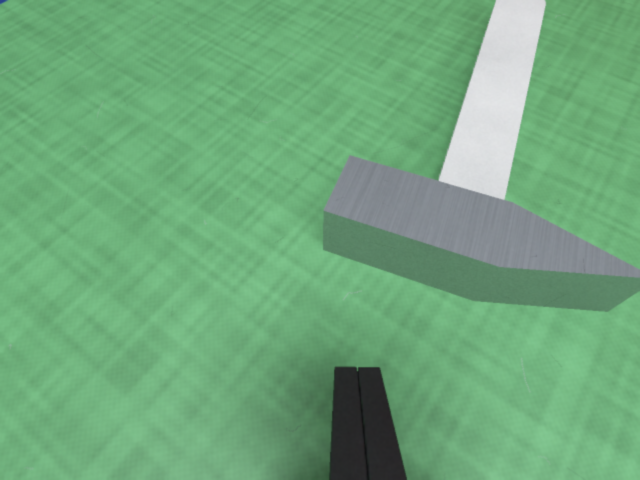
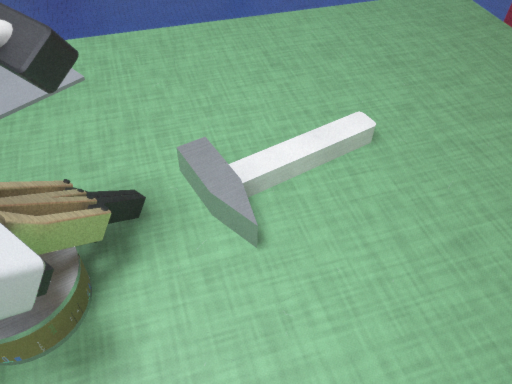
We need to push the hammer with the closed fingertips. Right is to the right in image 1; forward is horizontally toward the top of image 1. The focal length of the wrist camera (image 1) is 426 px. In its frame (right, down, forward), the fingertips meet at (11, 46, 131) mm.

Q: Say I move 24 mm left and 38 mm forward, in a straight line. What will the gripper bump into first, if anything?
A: Nothing

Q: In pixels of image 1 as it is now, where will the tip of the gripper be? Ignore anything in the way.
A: (282, 278)

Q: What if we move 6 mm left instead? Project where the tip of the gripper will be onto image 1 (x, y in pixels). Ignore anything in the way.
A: (337, 391)

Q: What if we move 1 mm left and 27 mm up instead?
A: (360, 368)

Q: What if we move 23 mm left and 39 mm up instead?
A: (265, 355)

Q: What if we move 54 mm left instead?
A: (181, 391)

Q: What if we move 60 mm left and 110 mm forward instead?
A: (209, 132)

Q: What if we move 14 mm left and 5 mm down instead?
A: (310, 394)
